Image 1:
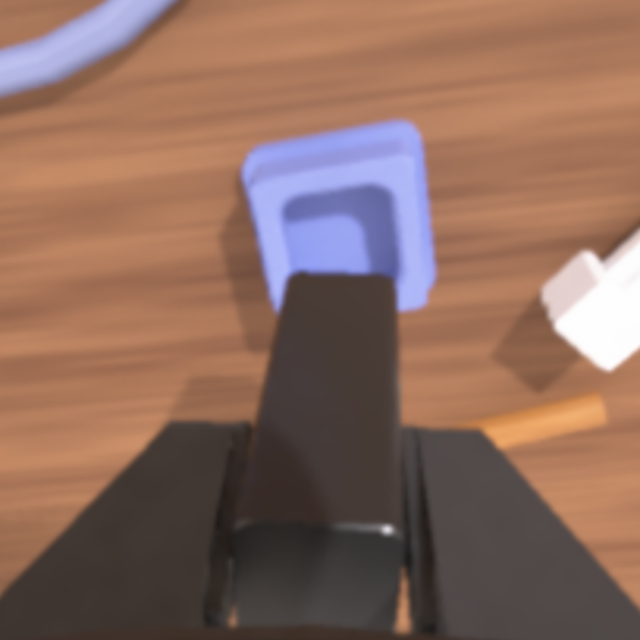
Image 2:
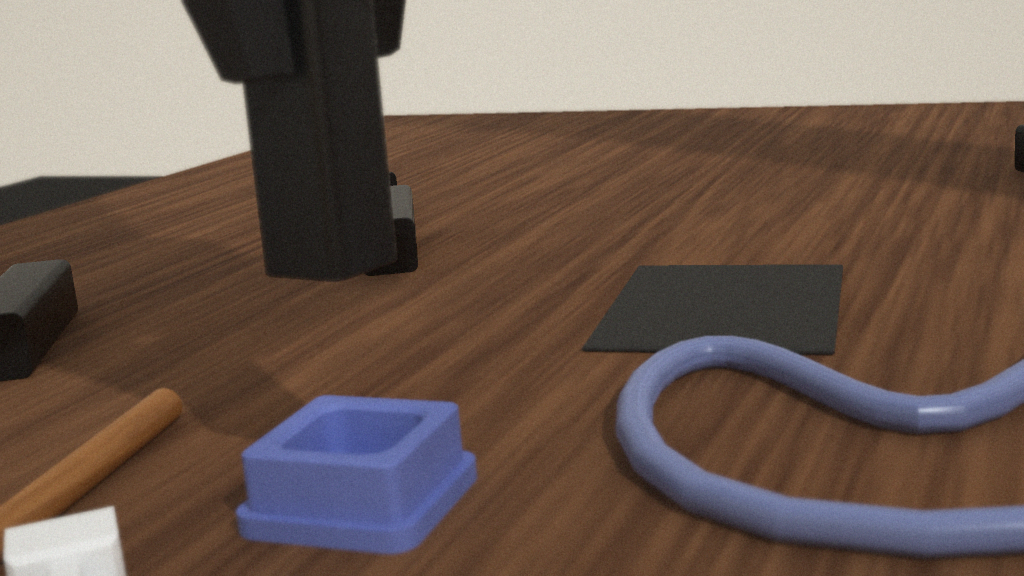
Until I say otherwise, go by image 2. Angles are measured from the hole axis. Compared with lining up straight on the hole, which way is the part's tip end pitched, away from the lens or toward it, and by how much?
Toward the lens, 2°
